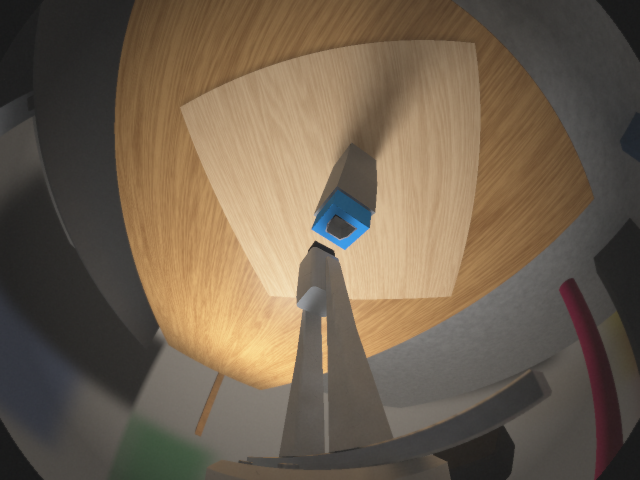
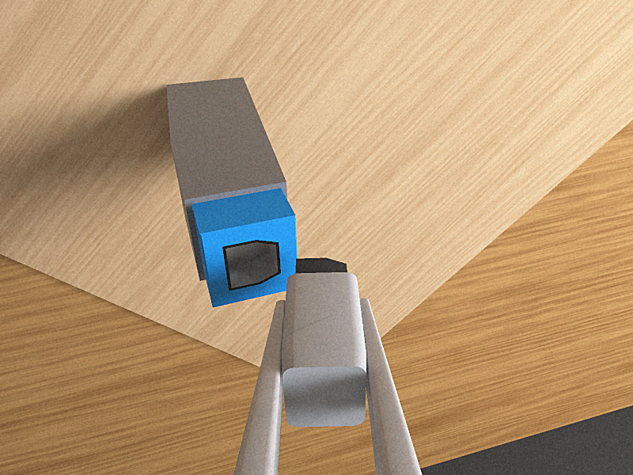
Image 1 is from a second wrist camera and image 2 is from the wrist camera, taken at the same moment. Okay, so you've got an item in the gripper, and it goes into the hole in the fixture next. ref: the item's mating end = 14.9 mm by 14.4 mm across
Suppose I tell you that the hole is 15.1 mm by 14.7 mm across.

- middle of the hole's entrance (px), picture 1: (339, 228)
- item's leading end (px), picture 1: (319, 253)
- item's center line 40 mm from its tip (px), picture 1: (319, 296)
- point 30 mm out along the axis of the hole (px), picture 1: (329, 263)
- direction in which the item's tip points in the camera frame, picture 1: [-0.01, -0.52, 0.85]
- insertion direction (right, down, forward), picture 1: [0.23, -0.67, 0.70]
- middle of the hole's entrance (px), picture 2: (253, 263)
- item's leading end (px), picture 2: (321, 278)
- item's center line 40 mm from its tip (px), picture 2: (324, 382)
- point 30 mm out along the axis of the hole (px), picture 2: (279, 334)
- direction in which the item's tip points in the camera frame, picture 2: [-0.01, -0.52, 0.85]
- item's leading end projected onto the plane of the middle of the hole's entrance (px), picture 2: (310, 256)
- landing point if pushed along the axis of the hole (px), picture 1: (322, 241)

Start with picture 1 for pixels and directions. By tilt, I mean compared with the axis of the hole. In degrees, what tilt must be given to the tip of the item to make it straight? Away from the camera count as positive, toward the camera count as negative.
-15°

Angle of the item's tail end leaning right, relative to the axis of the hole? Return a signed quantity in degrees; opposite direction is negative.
11

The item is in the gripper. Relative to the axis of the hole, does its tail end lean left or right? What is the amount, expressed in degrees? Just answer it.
right, 11°

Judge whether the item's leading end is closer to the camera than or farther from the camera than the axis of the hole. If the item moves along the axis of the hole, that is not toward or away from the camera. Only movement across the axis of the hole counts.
farther

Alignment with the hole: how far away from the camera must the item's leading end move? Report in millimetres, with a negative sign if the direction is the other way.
-16

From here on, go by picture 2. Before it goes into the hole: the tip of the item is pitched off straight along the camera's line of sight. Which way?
Away from the lens

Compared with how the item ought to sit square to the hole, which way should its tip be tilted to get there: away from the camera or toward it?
Toward it
